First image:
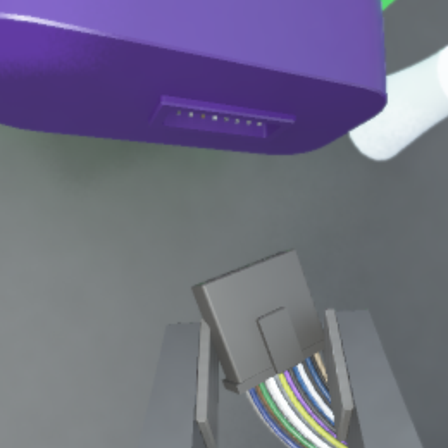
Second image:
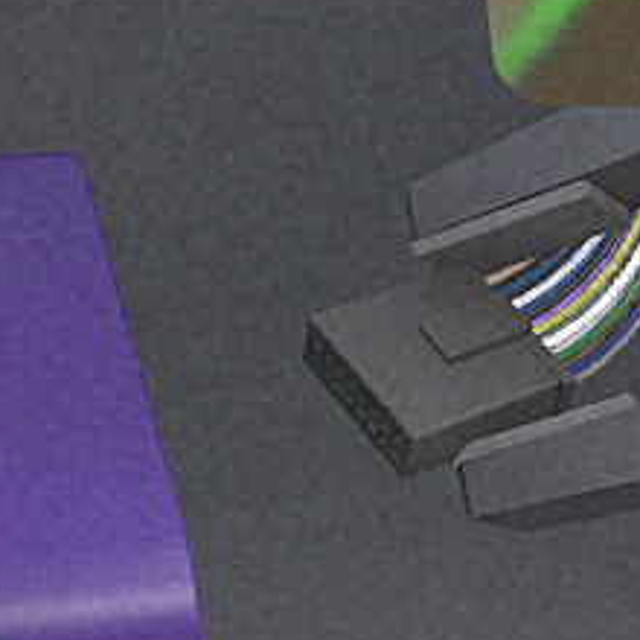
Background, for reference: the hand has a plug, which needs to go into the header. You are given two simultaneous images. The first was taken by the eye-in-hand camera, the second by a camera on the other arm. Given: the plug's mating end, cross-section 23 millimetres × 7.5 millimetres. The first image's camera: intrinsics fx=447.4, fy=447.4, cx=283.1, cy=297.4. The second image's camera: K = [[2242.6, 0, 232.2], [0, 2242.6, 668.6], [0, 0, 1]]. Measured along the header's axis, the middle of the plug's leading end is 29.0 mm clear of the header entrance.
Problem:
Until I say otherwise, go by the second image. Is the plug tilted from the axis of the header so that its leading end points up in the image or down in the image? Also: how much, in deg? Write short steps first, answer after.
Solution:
Leading end at [355, 397]
20 mm back along its center line: [491, 347]
If it were straight, that would be at [513, 382]
The difference has a component of 38.0 px up in the image
At about 8.29 px/mm, that's 38.0 / 8.29 = 4.6 mm
Its tail end leans asin(4.6 / 20) = 13° that way, so its leading end points down in the image
Answer: 13° down

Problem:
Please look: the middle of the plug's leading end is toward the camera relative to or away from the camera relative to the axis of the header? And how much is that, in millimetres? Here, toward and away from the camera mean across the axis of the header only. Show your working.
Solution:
The second image: leading end at [355, 397], header at [122, 433]
The first image: leading end at [244, 266], header at [223, 125]
Let g be the gap along the axis, d the offset away from the second image's camera, and s the offset downward in the second image
s ≈ -1.5 mm
In the second image it looks 27.9 mm out along the axis: 0.98 g - 0.17 d = 27.9
In the first image it looks 28.0 mm out along the axis: 0.94 g + 0.33 d + 0.13 s = 28.0
Solving: g = 29.0 mm, d = 2.9 mm
Answer: 2.9 mm away

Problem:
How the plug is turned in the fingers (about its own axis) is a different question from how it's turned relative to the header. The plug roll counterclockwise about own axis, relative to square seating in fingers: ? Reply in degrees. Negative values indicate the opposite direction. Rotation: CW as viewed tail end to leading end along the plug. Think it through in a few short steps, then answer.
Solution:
Across its leading end, its midline runs from [304, 337] to [408, 460]
Square in the fingers, that would run from [315, 311] to [395, 485]
So it's rolled about 28° clockwise
Answer: -28

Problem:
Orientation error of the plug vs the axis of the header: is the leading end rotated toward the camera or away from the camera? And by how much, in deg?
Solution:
12° toward
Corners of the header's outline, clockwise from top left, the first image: [170, 110], [282, 125], [266, 137], [161, 125]
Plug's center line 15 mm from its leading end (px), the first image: [268, 332]
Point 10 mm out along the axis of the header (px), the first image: [226, 174]
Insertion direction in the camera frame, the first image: [-0.06, -1.00, -0.01]
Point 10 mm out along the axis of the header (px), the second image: [207, 425]
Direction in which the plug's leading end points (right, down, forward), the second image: [-0.86, 0.36, -0.38]
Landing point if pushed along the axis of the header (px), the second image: [116, 420]
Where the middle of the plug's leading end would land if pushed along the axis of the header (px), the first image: [235, 129]

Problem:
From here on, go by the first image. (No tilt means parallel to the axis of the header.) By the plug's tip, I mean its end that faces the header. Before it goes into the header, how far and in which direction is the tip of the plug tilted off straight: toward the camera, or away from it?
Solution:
7° toward the camera

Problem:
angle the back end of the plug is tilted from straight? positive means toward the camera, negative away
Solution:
-7°

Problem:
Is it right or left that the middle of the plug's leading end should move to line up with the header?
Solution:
Left

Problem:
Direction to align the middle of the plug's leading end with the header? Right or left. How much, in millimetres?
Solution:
2.5 mm left

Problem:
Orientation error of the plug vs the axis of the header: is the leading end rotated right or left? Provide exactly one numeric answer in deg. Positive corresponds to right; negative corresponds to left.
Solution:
-17
